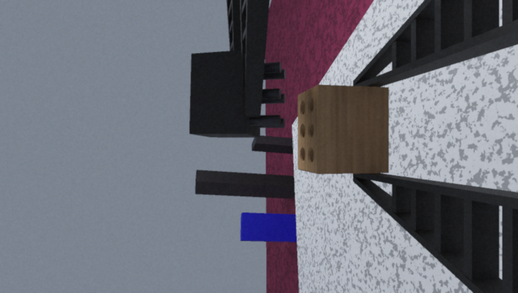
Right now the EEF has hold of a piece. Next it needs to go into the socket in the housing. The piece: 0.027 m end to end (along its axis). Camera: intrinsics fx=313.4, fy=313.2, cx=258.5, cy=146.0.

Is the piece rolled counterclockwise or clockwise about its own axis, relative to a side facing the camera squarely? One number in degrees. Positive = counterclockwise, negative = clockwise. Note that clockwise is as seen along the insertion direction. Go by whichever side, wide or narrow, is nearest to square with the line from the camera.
11.1

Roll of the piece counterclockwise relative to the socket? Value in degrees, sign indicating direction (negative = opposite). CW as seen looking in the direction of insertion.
1.9

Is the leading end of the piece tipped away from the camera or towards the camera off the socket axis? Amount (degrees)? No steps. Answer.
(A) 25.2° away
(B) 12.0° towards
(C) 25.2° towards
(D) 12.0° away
C

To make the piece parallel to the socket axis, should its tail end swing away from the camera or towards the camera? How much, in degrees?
Towards, 25.2°

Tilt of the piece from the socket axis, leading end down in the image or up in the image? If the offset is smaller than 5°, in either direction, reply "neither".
neither

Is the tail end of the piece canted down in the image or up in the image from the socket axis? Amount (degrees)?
Down, 2.1°

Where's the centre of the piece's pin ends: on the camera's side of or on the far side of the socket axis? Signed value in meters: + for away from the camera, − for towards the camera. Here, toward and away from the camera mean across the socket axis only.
-0.0027

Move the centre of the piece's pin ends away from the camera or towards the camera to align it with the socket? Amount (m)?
Away, 0.0027 m
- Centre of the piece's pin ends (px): (282, 96)
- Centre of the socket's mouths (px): (306, 130)
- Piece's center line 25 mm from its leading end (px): (208, 98)
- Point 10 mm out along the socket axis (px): (277, 130)
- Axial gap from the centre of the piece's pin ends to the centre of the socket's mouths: 0.0093 m
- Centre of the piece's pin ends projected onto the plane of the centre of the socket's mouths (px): (310, 97)
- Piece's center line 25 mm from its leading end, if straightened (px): (201, 93)
